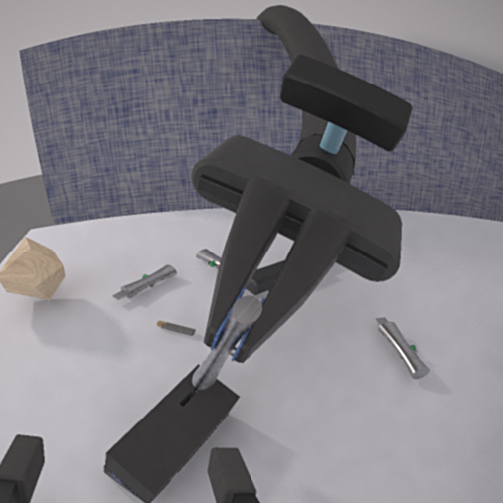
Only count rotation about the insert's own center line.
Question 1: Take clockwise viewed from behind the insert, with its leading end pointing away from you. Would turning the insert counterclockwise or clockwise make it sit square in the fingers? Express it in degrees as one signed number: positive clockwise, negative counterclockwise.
-9
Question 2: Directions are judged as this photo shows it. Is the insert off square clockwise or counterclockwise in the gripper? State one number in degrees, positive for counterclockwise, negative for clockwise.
-9
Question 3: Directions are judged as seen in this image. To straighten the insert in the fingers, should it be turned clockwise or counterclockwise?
Counterclockwise
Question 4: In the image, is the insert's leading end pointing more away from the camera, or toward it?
Away
